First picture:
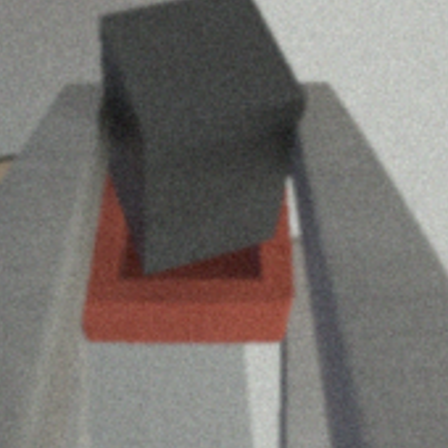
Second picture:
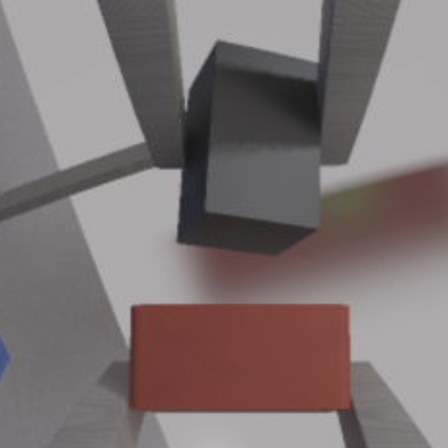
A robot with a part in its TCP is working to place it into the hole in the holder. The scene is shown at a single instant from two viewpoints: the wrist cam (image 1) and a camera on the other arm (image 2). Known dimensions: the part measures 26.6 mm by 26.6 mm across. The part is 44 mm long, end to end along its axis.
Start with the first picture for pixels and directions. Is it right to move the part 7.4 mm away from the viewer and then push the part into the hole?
No. Swing the part's tail end 2° to the left, pivoting on its tip. Twist it 19° clockwise, as seen from its tail end. Then make that move, and slide it straight in.
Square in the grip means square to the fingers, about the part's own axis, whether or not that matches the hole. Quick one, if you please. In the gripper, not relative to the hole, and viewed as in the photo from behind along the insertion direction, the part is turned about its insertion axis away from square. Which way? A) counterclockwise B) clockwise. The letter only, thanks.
A
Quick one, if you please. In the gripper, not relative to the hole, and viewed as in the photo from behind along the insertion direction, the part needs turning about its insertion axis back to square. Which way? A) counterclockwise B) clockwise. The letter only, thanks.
B
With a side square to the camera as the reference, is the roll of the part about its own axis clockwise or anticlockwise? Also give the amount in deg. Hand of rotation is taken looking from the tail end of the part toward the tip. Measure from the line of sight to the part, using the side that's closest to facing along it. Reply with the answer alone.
anticlockwise, 23°
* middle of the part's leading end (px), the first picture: (187, 201)
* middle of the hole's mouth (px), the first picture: (188, 217)
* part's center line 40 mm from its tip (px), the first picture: (198, 70)
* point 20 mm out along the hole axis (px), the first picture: (189, 167)
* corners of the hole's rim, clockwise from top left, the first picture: (123, 160), (254, 161), (259, 278), (117, 277)
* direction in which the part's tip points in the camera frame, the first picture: [-0.06, 0.61, 0.79]
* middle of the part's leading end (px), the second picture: (244, 236)
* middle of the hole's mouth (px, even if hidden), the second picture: (245, 319)
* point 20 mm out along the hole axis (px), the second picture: (245, 239)
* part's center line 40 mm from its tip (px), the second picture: (251, 88)
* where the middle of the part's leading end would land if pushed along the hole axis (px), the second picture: (244, 314)
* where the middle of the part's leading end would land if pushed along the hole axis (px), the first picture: (187, 246)
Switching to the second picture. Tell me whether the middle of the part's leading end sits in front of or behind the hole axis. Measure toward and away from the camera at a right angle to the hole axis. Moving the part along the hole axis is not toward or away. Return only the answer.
in front
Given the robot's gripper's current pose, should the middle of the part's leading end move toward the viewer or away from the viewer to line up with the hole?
away
